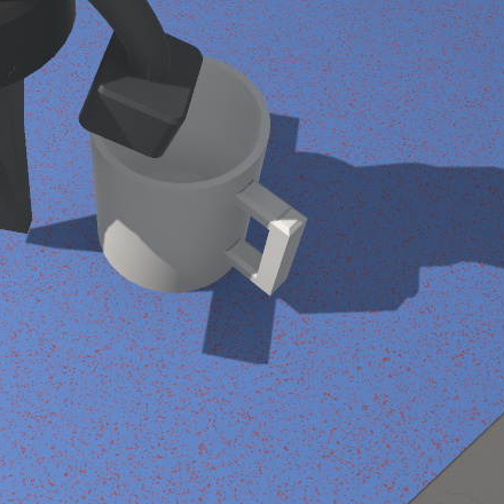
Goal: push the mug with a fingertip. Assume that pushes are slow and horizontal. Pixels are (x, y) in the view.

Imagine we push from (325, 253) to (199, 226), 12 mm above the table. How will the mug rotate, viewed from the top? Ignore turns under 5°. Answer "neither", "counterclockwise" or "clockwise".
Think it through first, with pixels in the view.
In the view, it goes mostly left.
The center of mass is at (184, 193). Projected to the push's height, it's at (181, 221).
The push's line passes through the center of mass.
Pushing left, through the center of mass, slides it with almost no turn.
Answer: neither
